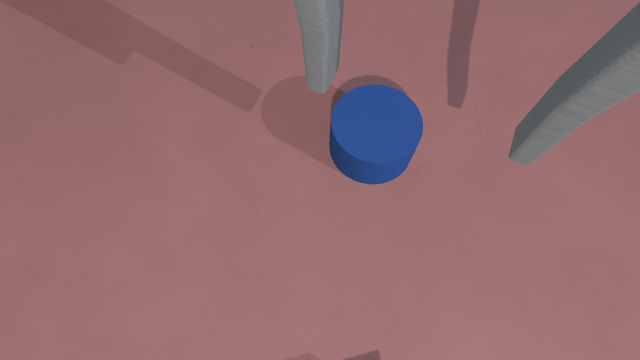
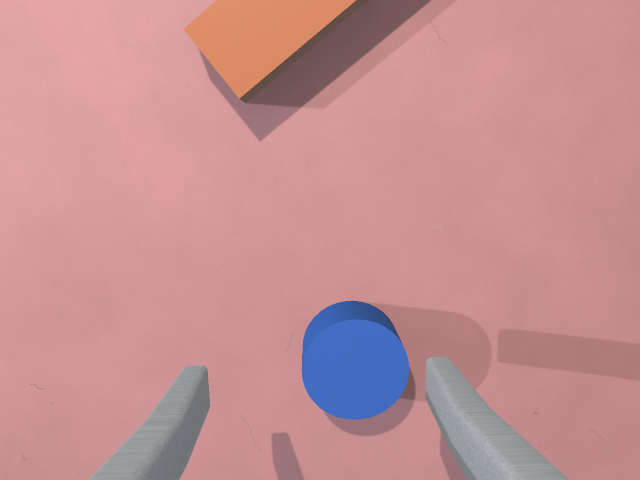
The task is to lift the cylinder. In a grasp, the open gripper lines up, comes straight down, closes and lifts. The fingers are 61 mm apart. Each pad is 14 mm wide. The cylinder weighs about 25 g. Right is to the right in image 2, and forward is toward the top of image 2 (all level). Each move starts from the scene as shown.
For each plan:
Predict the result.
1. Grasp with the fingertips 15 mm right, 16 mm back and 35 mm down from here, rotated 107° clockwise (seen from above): The fingers miss it, and close on air.
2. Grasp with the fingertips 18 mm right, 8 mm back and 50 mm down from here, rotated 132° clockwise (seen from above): It's held firmly, and lifts cleanly.
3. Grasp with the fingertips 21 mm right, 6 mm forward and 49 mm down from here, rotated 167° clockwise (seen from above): It slips out as the fingers close.
